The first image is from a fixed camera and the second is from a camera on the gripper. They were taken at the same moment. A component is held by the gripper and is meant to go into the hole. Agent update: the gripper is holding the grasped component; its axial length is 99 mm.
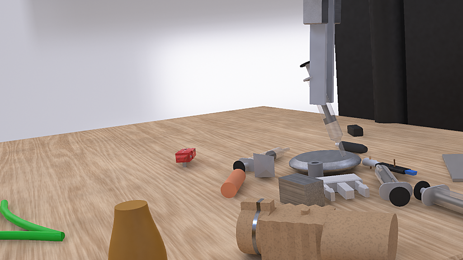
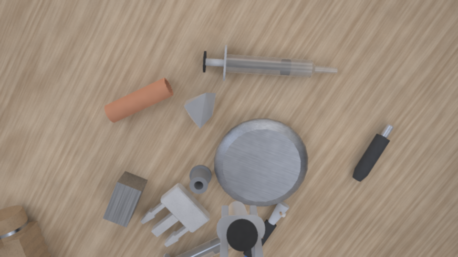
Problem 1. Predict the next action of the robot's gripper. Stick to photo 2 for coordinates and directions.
Swing the component's tail end 20° farther from the camera, pivoting on its tip. Move the component 30 mm left and 15 mm closer to the camera. Then push it straight in.
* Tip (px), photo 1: (344, 156)
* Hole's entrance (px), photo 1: (315, 162)
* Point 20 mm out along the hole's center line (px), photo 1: (313, 142)
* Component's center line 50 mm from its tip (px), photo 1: (325, 108)
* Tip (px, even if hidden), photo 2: (235, 206)
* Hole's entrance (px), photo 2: (198, 185)
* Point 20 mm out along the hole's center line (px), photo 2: (196, 197)
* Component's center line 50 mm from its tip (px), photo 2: (238, 217)
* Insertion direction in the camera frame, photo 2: [0.00, -0.27, 0.96]
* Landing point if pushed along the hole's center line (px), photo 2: (235, 205)
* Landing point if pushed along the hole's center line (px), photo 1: (344, 156)
